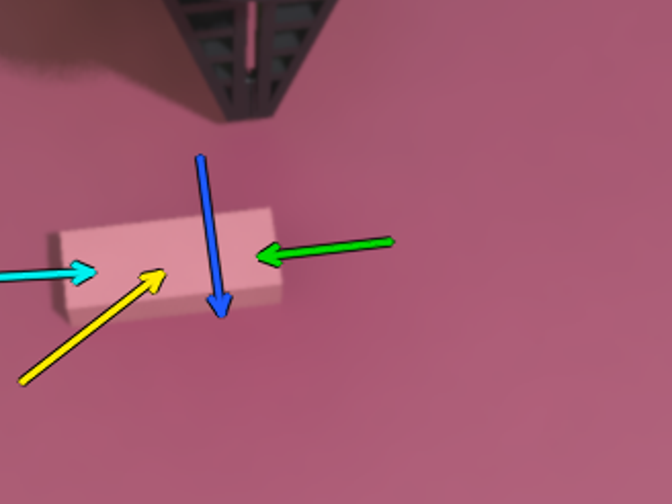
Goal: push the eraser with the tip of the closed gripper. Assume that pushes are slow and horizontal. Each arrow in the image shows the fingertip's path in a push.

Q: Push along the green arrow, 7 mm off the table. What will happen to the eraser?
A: It slides along with almost no turn.
